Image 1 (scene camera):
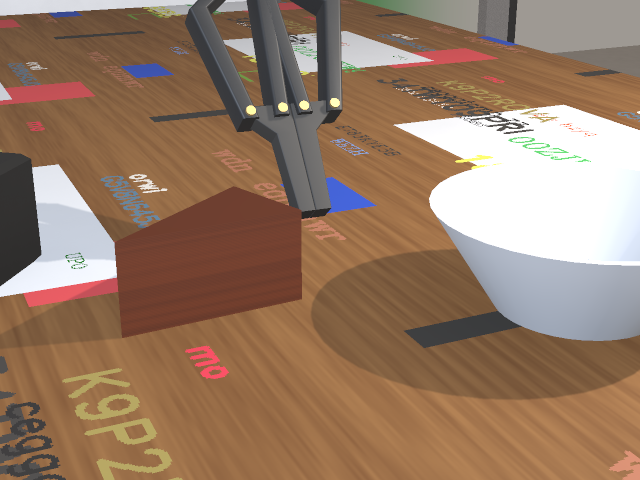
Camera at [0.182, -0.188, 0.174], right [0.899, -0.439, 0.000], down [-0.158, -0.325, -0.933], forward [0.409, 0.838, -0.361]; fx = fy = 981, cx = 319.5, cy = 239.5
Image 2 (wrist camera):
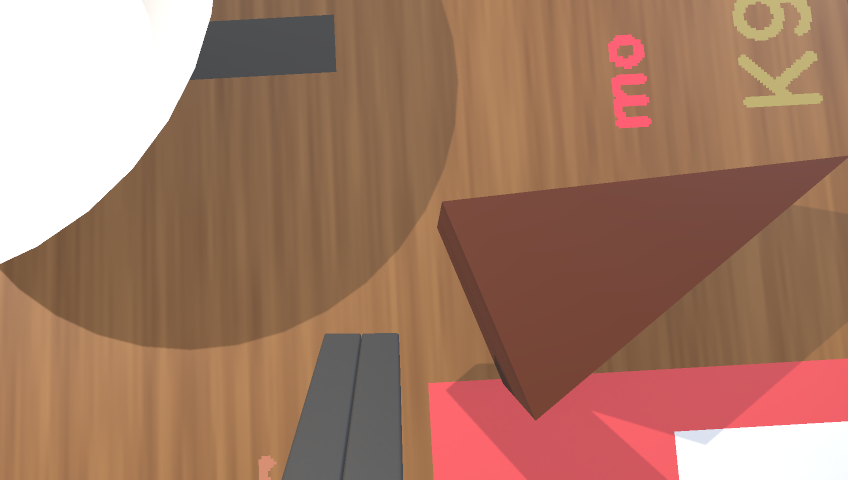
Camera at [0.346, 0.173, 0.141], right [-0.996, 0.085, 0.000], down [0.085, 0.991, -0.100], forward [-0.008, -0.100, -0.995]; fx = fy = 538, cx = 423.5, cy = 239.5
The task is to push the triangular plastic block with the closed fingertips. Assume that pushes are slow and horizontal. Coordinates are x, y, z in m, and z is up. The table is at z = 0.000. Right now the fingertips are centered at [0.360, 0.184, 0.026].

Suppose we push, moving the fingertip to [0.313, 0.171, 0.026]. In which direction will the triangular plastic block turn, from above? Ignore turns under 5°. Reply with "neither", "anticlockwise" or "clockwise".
neither

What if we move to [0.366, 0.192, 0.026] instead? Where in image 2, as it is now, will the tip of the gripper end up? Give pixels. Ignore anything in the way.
[339, 391]

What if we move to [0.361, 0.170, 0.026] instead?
[353, 285]
